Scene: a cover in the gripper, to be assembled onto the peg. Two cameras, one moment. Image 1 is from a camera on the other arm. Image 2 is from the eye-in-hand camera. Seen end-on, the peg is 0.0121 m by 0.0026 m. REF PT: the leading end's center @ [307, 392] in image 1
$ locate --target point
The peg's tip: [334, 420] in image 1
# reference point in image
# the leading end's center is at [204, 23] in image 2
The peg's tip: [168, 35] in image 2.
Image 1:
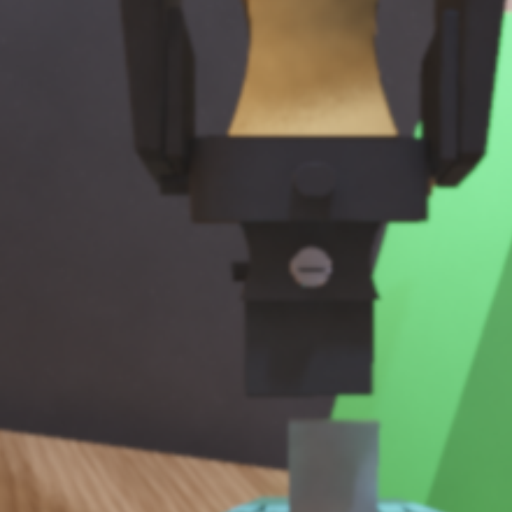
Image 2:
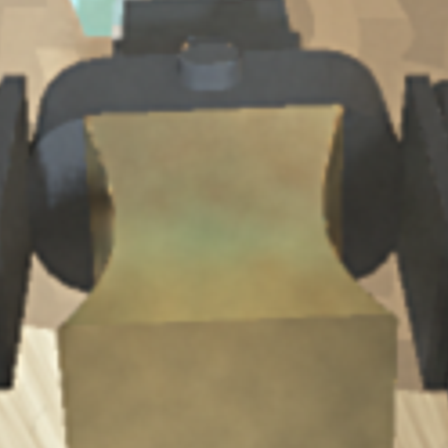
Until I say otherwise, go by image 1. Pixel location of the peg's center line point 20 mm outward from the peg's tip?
[337, 268]
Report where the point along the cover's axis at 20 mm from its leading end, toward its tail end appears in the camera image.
[308, 233]
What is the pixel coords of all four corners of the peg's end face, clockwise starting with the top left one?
[288, 418], [378, 419], [380, 422], [289, 421]
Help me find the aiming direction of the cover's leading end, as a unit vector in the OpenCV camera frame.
[0.00, 0.98, 0.19]
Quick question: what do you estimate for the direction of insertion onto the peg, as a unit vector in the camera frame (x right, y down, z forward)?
[-0.01, 0.98, 0.18]
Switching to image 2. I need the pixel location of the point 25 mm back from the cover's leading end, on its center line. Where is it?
[213, 162]
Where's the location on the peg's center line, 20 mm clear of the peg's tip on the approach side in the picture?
[166, 138]
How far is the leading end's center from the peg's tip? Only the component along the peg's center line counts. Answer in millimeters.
4.3 mm
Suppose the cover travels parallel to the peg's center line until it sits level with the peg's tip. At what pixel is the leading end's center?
[203, 5]
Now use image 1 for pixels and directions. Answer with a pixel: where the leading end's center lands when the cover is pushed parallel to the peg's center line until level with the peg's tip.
[307, 425]
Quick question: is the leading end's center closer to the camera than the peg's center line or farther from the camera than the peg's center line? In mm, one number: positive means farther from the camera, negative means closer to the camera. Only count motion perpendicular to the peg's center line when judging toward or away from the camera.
-3.7
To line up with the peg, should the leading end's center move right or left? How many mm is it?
3.5 mm right
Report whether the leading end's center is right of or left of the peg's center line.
left
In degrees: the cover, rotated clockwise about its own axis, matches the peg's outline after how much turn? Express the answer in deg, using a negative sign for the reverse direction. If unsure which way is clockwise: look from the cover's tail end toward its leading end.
+2
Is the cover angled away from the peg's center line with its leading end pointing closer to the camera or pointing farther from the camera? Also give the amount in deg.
0 degrees
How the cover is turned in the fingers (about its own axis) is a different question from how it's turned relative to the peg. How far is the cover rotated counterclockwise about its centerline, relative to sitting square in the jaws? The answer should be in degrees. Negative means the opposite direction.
+2
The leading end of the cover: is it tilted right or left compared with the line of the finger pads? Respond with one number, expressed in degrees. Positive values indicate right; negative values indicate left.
+1
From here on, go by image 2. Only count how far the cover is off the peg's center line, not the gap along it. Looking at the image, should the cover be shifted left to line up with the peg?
Yes
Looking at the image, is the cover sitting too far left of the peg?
No
